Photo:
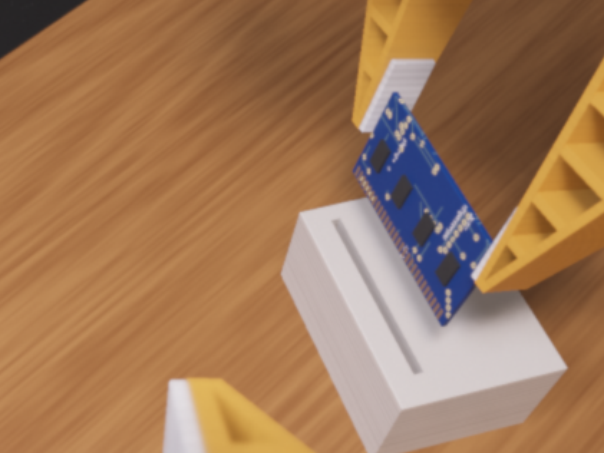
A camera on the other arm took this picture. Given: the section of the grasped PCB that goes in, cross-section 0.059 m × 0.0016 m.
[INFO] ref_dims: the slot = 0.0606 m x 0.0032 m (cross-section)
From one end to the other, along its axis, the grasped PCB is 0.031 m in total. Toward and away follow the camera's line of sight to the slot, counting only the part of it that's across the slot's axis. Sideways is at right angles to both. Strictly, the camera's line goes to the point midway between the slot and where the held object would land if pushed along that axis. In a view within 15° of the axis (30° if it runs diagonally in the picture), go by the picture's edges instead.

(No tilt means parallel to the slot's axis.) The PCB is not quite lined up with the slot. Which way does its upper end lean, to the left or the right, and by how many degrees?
To the right, 5°

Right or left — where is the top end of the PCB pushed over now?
It is pushed over to the right.

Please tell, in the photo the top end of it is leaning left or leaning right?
right

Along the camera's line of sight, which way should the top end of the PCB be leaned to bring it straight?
Toward the camera

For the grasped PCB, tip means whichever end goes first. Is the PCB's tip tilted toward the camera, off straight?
Yes.
